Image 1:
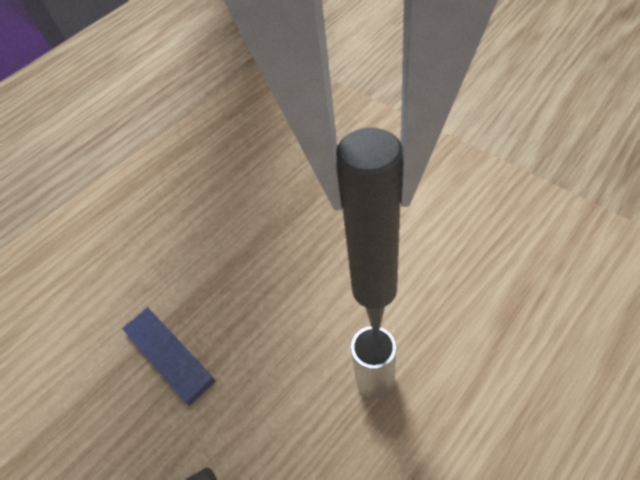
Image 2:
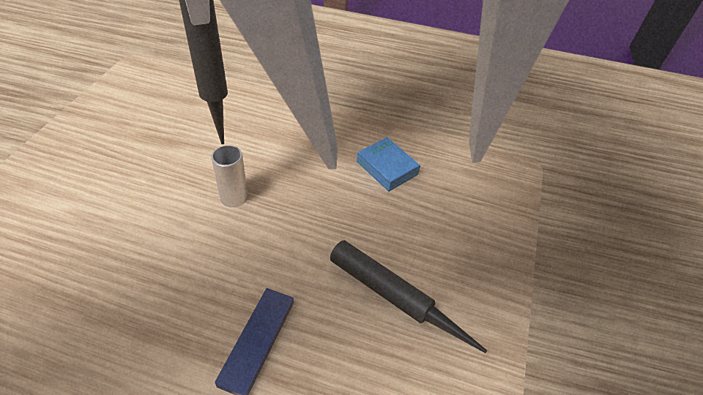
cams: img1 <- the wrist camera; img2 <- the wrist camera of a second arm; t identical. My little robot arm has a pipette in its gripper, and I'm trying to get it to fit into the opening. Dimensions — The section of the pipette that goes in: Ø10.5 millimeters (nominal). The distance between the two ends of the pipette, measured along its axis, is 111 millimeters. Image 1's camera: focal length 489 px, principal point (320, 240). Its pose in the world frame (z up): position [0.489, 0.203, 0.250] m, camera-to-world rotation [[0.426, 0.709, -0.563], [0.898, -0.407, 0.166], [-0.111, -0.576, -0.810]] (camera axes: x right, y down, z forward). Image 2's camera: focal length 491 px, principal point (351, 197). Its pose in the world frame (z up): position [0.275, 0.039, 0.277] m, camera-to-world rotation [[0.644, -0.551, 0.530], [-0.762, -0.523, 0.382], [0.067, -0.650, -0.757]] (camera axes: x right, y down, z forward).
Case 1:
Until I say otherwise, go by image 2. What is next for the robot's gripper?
It's lined up and straight, so guide it straight in.
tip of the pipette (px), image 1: (376, 335)
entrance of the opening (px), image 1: (373, 346)
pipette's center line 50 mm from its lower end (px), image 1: (373, 275)
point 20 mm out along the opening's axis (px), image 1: (372, 327)
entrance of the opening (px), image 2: (226, 155)
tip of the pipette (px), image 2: (222, 143)
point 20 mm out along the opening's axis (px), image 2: (222, 132)
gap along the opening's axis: 10 mm
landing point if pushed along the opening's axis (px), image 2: (224, 154)
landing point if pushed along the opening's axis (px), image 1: (376, 344)
